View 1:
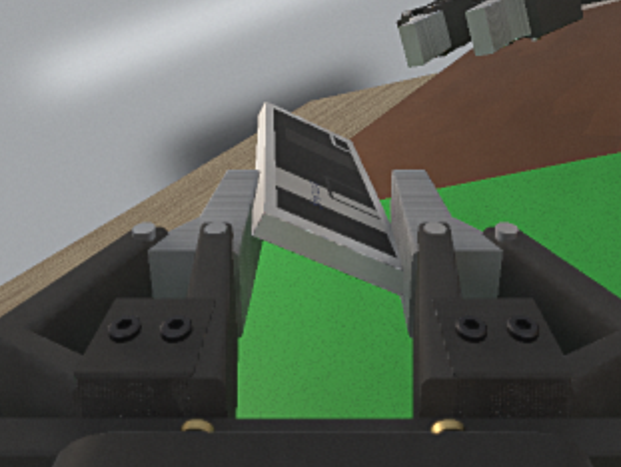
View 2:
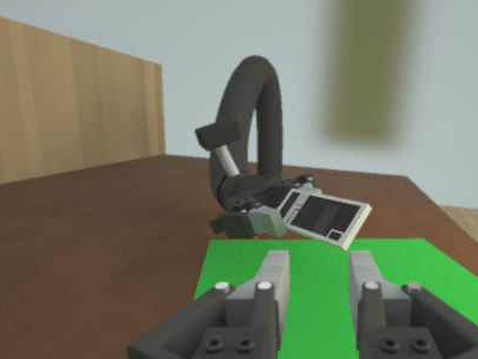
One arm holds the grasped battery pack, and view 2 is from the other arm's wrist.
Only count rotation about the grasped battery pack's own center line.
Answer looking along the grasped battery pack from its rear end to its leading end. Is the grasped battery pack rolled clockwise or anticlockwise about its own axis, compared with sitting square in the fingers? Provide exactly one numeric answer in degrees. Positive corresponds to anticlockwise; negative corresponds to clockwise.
-27
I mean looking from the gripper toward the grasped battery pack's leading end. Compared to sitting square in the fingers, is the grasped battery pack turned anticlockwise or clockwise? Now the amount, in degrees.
Clockwise, 27°
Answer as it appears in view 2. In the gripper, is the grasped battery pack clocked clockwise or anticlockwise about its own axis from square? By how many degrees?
Anticlockwise, 27°
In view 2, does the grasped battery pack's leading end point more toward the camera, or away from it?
Toward
